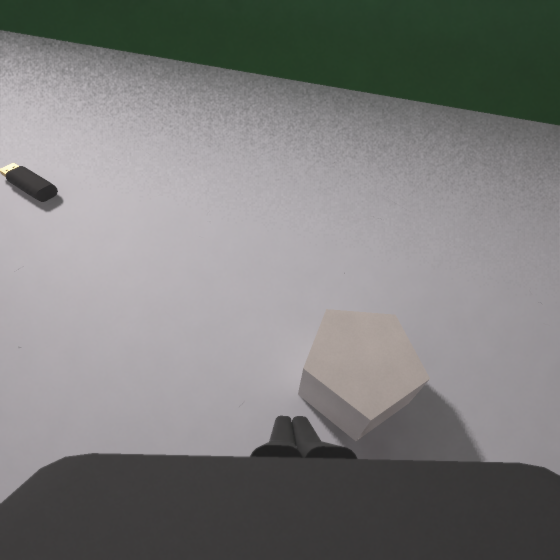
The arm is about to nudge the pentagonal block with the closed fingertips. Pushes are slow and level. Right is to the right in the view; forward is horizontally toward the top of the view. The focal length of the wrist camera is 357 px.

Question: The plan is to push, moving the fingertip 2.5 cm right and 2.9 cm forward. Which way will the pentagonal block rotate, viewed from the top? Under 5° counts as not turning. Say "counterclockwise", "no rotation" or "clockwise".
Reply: clockwise
